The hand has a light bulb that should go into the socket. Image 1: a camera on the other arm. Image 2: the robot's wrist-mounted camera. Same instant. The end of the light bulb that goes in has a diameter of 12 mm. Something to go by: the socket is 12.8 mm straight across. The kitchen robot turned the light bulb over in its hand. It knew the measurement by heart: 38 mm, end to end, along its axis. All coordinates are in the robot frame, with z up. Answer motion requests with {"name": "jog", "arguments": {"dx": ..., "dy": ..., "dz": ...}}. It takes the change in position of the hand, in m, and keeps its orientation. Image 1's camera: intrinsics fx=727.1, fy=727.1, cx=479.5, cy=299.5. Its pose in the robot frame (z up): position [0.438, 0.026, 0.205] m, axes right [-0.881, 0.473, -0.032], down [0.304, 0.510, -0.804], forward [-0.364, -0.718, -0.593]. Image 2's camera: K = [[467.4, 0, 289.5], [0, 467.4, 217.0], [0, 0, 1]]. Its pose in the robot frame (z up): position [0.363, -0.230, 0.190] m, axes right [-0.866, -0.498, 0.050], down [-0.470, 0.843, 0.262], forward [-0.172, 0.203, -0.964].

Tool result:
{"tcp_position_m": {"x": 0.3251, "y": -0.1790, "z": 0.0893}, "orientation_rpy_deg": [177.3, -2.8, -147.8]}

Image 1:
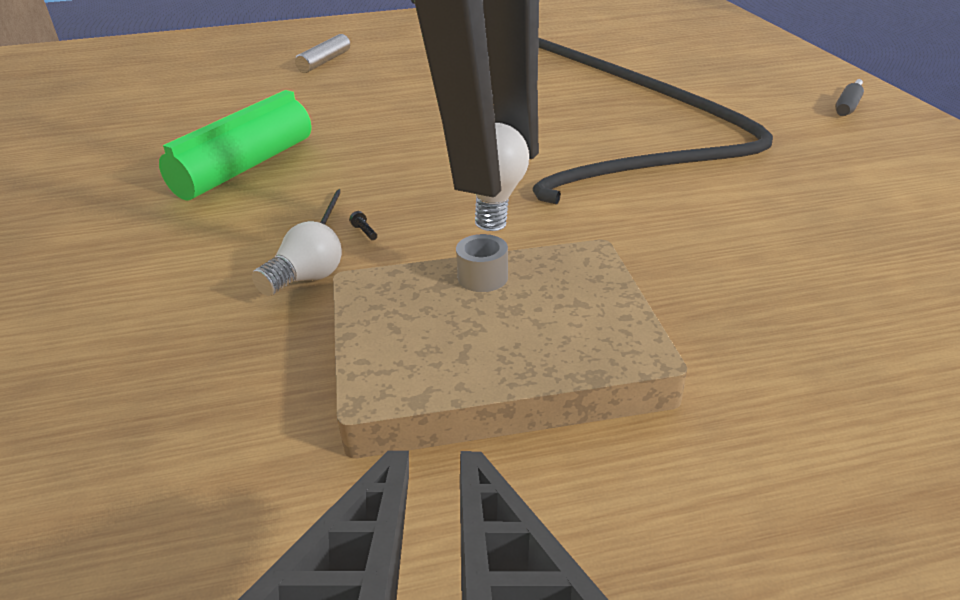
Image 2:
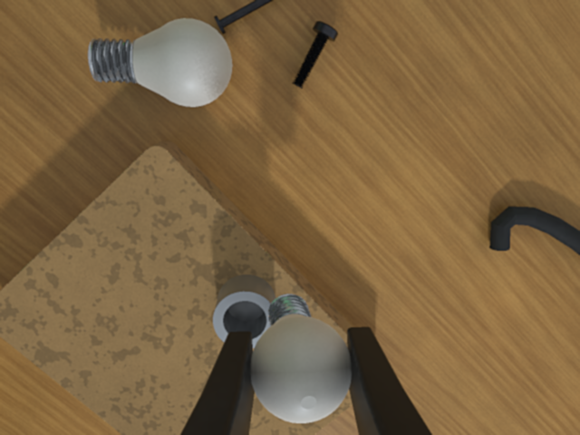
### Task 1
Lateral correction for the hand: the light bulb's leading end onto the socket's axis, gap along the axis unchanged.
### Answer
{"name": "jog", "arguments": {"dx": 0.0089, "dy": 0.0097, "dz": 0.0000}}

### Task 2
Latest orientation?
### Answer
[177.3, -2.8, -147.8]

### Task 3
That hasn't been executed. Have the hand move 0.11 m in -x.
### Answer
{"name": "jog", "arguments": {"dx": -0.1100, "dy": 0.0000, "dz": 0.0000}}
